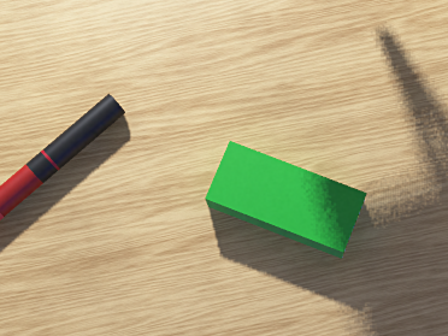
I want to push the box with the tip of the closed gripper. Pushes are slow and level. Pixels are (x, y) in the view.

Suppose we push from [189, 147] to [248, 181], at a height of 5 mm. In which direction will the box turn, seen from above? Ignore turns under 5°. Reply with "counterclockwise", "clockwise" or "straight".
straight
